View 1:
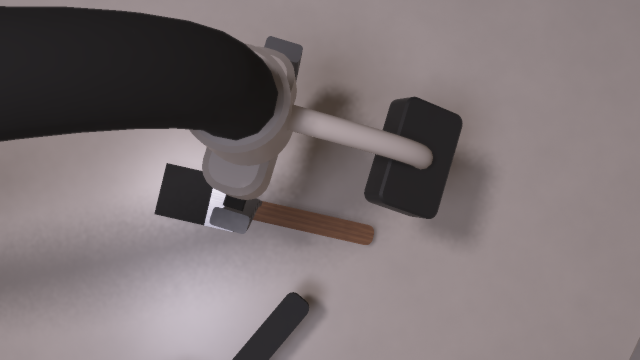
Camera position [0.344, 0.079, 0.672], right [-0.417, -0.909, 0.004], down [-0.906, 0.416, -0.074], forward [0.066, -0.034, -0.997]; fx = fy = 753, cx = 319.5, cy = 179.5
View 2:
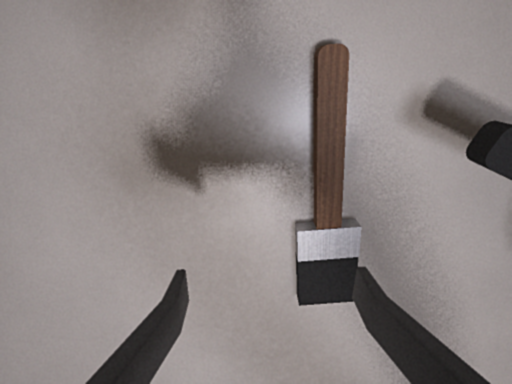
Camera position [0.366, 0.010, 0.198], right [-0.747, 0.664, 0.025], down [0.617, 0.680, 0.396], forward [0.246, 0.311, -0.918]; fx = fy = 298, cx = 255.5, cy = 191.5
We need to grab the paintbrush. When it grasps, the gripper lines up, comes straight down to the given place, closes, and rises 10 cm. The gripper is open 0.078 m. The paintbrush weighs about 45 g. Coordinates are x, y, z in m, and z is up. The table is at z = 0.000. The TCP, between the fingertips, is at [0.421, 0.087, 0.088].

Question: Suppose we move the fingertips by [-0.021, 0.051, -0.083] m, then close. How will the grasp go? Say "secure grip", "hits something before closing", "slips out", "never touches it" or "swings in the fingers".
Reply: secure grip
